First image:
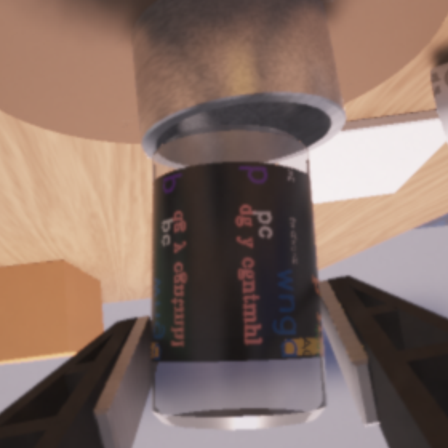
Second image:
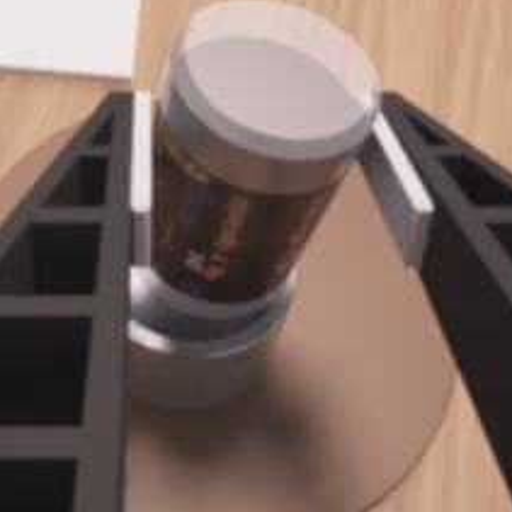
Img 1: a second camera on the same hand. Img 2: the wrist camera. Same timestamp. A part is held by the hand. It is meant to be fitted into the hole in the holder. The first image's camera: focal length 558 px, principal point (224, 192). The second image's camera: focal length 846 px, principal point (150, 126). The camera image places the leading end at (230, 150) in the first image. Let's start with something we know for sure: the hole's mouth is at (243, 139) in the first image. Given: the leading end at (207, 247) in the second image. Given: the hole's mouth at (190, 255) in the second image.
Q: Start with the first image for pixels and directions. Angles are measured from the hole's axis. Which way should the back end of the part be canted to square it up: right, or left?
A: It should be canted right.

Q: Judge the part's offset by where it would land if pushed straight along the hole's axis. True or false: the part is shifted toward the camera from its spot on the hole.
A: False
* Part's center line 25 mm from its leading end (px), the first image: (234, 270)
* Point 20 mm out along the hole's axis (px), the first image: (257, 234)
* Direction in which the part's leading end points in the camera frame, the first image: [-0.03, -0.97, 0.26]
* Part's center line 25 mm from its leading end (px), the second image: (237, 171)
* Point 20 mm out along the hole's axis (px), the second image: (201, 195)
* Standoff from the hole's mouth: 0.0015 m
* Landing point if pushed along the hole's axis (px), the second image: (206, 251)
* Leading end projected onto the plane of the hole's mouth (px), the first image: (229, 143)
